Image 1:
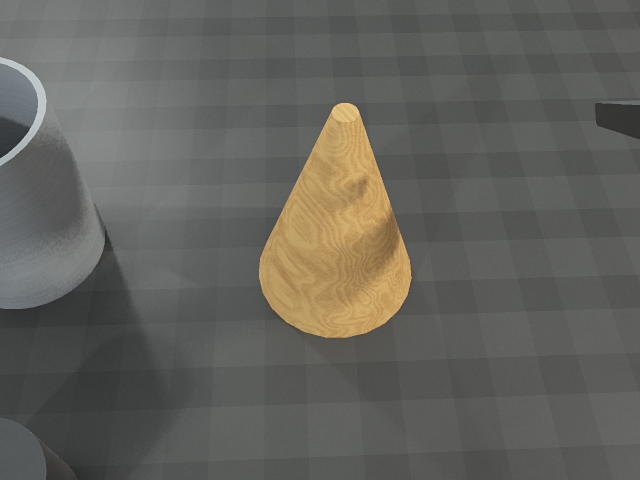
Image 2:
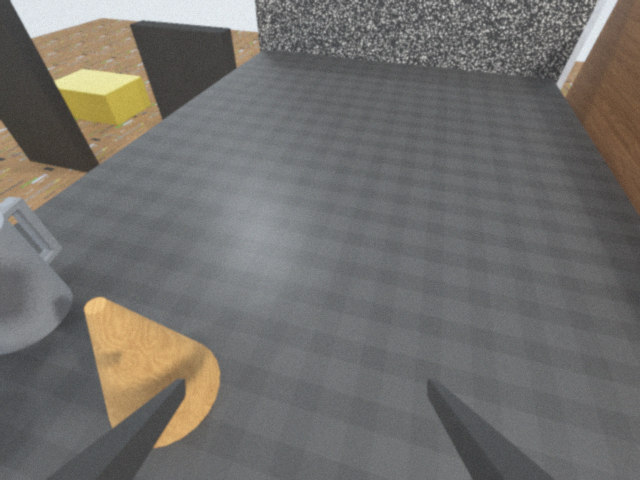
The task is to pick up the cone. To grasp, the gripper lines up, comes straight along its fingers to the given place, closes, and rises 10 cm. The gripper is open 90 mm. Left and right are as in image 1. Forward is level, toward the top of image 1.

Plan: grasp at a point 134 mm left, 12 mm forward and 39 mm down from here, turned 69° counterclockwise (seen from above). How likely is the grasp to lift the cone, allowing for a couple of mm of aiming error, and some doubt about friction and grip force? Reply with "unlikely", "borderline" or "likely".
likely
